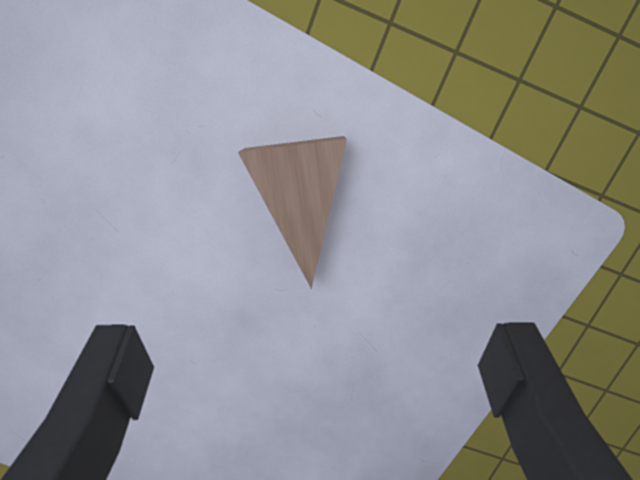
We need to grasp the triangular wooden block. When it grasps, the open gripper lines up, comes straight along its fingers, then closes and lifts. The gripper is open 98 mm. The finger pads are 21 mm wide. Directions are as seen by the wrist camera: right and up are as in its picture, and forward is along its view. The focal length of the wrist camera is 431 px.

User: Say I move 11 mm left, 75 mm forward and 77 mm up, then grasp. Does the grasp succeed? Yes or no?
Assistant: No

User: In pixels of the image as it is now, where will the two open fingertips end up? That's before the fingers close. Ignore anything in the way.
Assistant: (188, 139) and (400, 139)

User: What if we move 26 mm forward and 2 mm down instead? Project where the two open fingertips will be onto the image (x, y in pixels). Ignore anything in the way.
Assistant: (175, 333) and (457, 332)

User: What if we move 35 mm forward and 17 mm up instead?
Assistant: (183, 276) and (449, 274)
